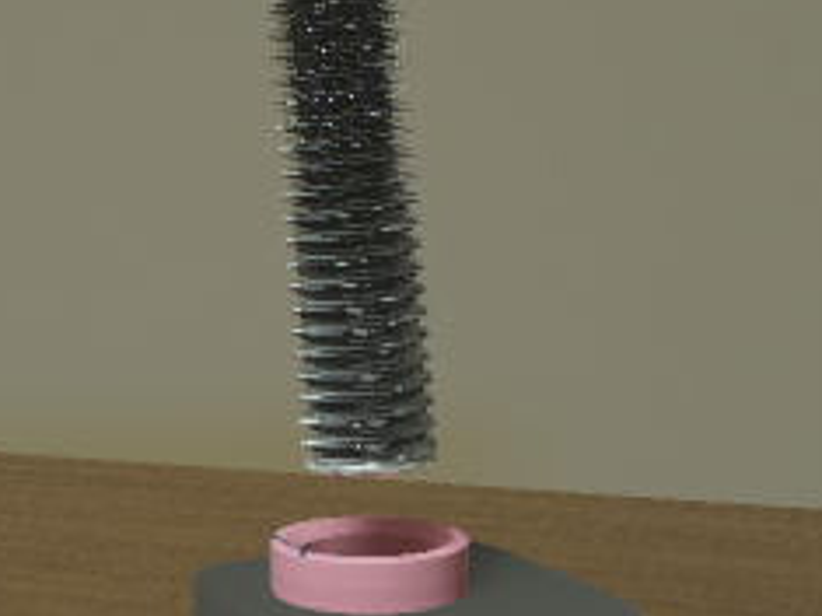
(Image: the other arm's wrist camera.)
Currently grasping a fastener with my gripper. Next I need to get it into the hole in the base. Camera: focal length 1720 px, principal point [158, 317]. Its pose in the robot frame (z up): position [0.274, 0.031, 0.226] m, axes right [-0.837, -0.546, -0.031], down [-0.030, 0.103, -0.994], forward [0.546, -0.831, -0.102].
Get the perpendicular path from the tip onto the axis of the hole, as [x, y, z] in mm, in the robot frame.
[2.6, -4.2, 0.0]

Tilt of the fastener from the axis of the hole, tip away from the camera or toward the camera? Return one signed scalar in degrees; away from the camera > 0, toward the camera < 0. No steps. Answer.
1

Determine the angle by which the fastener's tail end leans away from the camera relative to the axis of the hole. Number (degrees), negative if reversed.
-1

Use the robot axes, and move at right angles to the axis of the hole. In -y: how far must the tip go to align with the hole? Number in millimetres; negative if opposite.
4.2

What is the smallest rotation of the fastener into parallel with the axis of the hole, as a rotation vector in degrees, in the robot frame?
[3, -2, 0]

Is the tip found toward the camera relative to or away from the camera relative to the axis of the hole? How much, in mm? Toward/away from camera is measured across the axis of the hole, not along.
Unclear from this view: somewhere between 7.0 mm toward and 3.0 mm away. A closer look or another angle would help.

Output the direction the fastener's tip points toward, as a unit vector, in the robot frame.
[-0.04, -0.05, -1.00]

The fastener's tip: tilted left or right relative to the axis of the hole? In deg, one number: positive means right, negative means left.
3

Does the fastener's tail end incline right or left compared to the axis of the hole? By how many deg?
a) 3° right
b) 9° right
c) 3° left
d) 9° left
c

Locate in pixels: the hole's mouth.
[368, 536]

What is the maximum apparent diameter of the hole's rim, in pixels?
142 px

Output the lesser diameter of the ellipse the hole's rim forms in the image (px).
32 px

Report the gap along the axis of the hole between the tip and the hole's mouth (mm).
12.1 mm

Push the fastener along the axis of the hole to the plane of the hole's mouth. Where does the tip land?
[372, 544]

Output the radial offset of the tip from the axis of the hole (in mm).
4.9 mm

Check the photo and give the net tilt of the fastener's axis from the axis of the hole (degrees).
4°
